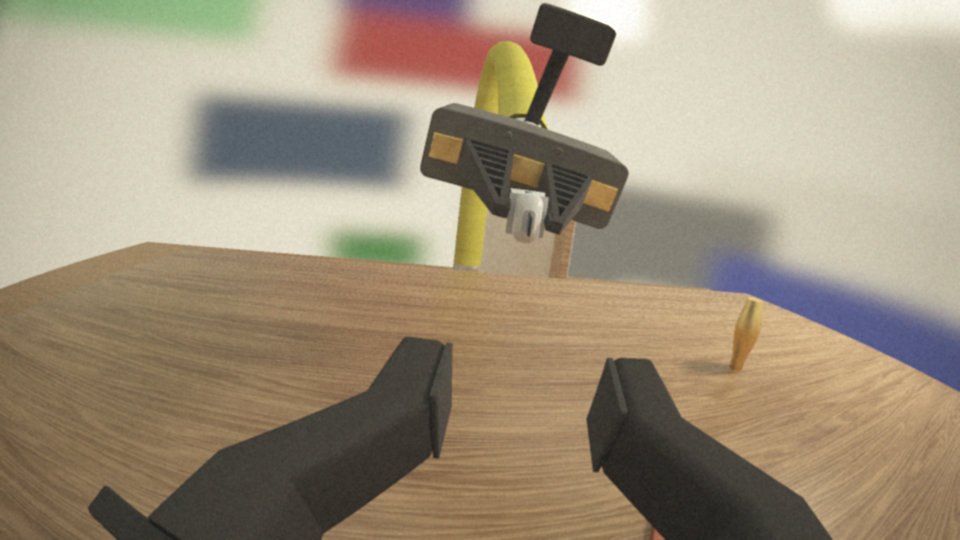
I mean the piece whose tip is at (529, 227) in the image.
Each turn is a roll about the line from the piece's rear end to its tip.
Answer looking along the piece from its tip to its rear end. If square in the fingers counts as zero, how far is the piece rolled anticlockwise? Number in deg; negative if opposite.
10
